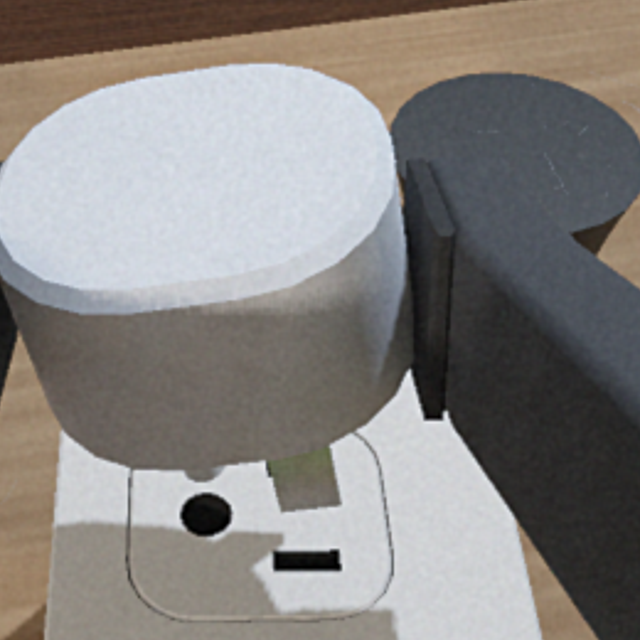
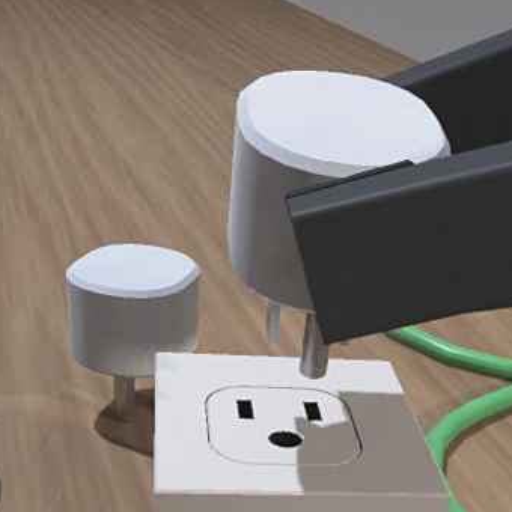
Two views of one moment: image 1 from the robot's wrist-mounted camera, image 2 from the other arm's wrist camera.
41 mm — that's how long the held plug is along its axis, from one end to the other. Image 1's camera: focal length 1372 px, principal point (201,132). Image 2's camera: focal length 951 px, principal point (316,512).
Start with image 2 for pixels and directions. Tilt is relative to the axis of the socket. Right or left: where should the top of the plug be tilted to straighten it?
left

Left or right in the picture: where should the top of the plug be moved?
Left

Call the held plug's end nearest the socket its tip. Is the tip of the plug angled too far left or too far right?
Too far left

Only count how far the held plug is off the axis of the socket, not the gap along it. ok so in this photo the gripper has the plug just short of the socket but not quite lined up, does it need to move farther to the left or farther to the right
farther to the left

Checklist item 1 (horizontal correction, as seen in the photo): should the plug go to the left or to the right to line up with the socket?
Left

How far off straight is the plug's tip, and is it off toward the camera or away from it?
10.1°, away from the camera

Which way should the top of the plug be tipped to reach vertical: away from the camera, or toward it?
away

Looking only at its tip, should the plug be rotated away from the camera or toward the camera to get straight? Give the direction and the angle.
Toward the camera, 10.1°
